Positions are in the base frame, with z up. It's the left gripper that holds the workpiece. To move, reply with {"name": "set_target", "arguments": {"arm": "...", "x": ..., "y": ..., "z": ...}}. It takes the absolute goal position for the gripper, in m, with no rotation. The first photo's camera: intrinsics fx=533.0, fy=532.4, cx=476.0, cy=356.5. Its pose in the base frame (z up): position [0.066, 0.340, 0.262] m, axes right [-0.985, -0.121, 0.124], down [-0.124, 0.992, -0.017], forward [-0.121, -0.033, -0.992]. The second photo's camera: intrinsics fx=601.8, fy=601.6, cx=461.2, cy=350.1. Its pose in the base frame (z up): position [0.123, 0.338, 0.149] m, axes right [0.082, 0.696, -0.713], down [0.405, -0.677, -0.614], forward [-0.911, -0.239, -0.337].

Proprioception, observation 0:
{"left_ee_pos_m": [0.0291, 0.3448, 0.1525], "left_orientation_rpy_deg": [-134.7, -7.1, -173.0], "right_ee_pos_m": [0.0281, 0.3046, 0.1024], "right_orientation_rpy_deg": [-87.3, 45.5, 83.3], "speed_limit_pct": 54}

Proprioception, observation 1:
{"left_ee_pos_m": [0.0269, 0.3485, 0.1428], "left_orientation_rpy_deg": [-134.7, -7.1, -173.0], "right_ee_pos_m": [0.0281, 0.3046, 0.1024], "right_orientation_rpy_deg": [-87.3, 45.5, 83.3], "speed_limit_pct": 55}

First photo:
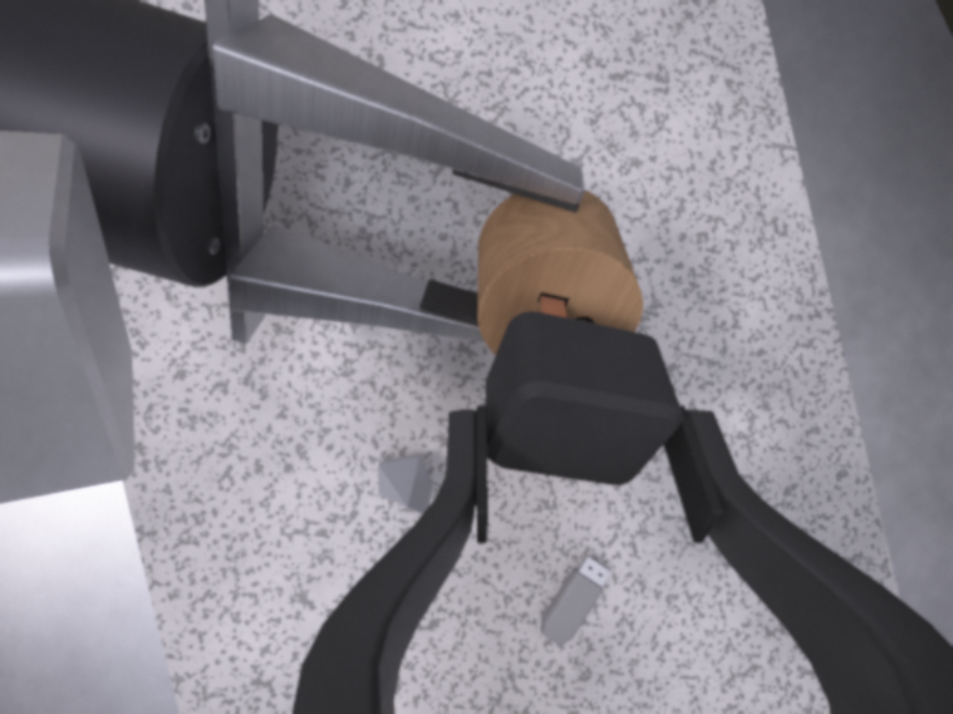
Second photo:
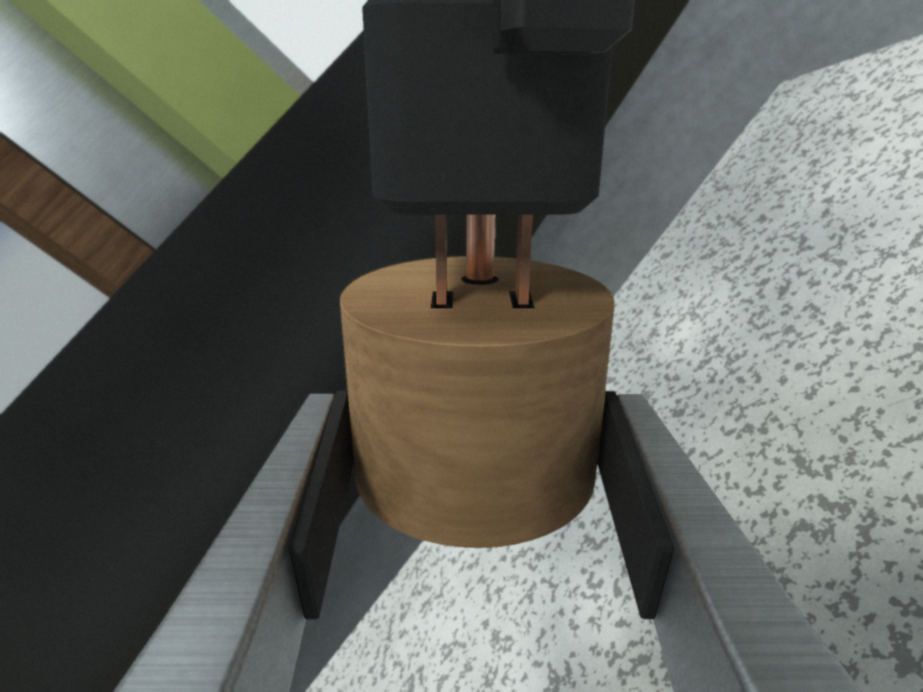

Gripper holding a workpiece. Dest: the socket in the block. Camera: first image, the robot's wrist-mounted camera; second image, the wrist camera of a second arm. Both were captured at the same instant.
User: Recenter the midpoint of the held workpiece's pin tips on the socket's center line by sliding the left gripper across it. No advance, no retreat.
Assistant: {"name": "set_target", "arguments": {"arm": "left", "x": 0.0263, "y": 0.3485, "z": 0.1428}}
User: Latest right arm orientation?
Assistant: [-87.3, 45.5, 83.3]
